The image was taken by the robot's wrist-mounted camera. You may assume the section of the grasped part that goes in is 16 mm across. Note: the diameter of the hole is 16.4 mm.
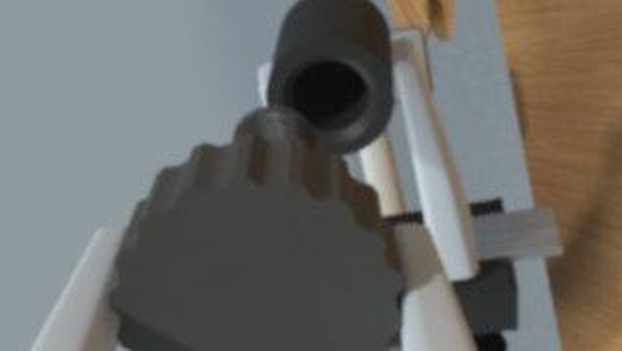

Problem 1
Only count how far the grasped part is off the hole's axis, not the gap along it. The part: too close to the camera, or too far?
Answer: Too close

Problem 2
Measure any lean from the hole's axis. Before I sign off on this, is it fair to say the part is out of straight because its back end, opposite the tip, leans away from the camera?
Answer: No

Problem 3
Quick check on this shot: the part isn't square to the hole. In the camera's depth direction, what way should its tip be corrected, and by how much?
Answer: Toward the camera, 5.2°

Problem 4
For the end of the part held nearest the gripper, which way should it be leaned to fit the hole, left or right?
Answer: left

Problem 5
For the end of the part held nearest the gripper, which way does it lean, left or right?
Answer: right

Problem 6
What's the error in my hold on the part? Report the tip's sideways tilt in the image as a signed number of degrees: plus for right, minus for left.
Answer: -2.3°

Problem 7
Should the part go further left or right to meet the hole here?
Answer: right

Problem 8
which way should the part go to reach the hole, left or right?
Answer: right
